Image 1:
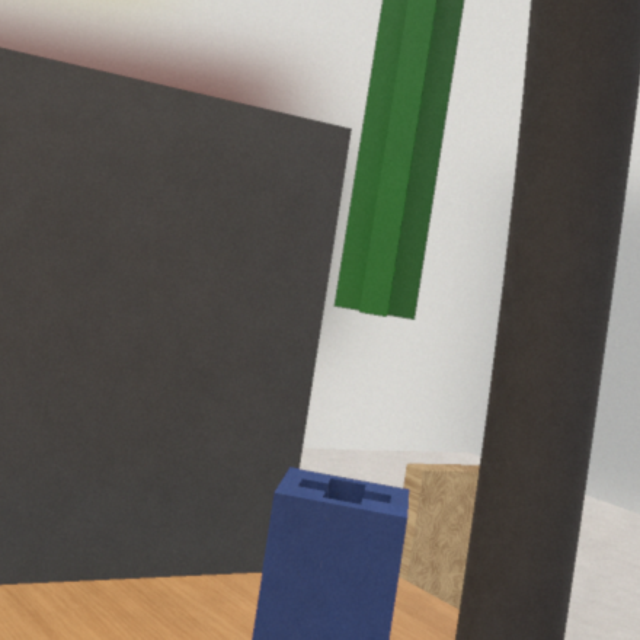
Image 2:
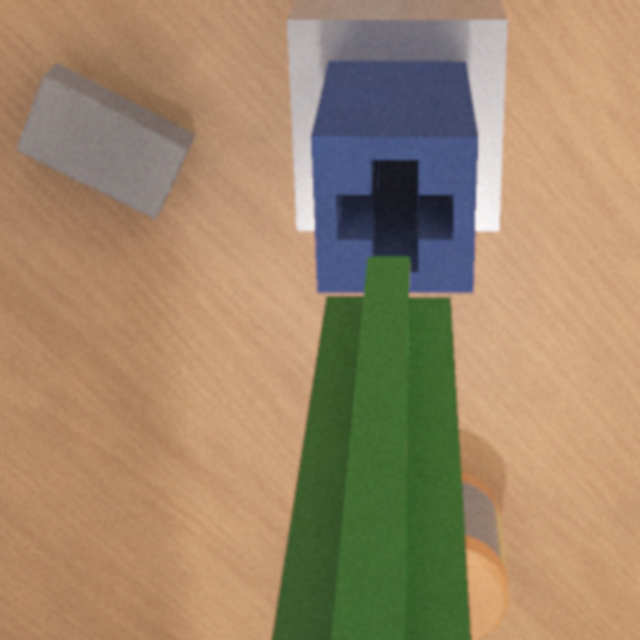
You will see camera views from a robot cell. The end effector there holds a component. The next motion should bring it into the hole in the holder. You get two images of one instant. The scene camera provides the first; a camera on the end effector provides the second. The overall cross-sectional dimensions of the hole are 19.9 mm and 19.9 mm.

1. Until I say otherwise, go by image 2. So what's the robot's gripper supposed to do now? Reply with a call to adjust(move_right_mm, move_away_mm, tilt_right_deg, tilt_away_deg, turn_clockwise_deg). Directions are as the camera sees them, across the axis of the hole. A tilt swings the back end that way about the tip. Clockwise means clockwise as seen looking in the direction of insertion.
adjust(0.5, -0.2, 0, 0, 0)
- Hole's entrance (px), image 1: [345, 490]
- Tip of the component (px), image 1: [374, 312]
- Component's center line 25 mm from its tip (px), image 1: [392, 199]
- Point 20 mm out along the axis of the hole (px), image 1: [359, 399]
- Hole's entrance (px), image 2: [395, 217]
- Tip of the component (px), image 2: [388, 315]
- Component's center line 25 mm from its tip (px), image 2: [384, 398]
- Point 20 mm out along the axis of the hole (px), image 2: [393, 262]
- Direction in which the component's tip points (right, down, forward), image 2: [0.01, -0.52, 0.85]
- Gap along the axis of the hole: 39.0 mm
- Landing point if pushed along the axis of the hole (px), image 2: [392, 218]
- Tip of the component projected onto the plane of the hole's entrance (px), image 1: [347, 491]

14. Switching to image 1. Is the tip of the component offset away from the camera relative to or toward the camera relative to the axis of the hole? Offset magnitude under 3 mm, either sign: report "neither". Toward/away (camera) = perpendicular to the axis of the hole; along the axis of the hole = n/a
neither
